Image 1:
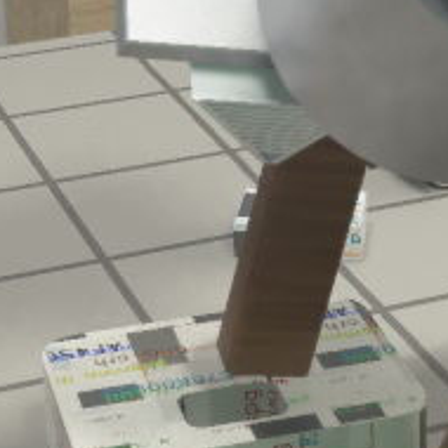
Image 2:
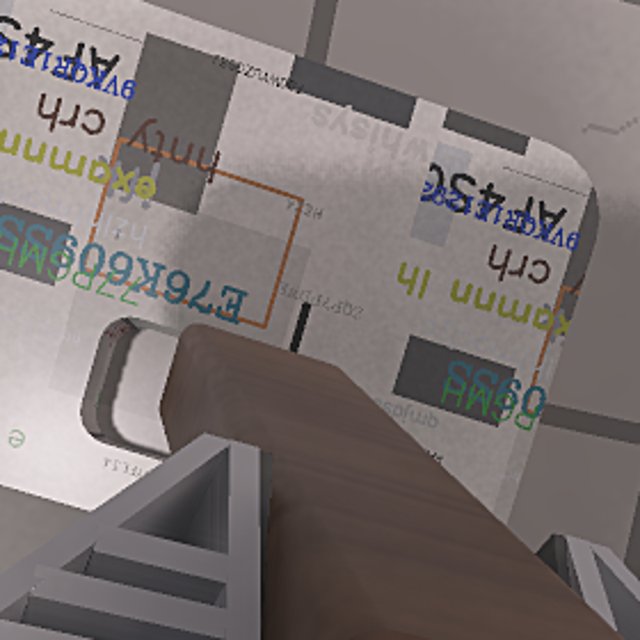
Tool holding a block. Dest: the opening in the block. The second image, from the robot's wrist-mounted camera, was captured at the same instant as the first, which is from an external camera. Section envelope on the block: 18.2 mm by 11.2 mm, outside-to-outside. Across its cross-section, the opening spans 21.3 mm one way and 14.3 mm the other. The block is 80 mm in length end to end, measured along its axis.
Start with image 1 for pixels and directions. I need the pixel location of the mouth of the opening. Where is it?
[232, 404]
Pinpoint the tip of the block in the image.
[261, 361]
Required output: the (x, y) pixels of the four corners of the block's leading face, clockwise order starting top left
[217, 344], [294, 346], [306, 377], [228, 375]
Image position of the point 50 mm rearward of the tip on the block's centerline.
[318, 152]
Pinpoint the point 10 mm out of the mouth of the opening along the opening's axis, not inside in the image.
[231, 358]
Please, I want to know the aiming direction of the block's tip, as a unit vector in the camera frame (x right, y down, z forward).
[-0.22, 0.92, 0.33]
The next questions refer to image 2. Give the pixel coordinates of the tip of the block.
[252, 394]
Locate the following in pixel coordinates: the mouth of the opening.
[184, 400]
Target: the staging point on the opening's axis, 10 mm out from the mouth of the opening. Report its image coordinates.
[178, 397]
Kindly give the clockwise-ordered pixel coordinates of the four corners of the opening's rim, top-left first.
[108, 308], [295, 367], [258, 490], [72, 434]
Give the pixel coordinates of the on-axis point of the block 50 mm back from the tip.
[353, 552]
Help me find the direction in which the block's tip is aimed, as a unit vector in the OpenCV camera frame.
[-0.23, -0.34, 0.91]
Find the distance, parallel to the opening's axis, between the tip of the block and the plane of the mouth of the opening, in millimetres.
7.0 mm
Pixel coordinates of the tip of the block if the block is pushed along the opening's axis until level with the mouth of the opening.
[253, 396]
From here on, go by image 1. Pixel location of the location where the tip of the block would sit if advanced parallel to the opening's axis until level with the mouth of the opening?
[262, 392]
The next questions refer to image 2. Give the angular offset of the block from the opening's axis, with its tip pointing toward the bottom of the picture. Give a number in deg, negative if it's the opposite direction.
-14
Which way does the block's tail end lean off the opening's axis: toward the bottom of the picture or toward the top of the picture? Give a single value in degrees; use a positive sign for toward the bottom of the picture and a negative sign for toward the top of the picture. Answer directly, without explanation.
14
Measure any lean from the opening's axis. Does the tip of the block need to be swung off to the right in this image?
Yes.
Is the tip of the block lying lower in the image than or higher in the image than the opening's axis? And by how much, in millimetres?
higher, 0.4 mm
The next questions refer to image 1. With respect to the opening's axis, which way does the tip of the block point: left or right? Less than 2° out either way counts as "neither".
left
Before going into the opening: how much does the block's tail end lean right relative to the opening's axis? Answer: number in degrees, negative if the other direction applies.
14
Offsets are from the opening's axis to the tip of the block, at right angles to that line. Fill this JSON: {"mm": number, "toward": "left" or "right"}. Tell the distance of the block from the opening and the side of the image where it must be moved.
{"mm": 6.2, "toward": "left"}
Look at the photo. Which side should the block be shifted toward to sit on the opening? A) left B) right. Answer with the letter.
A
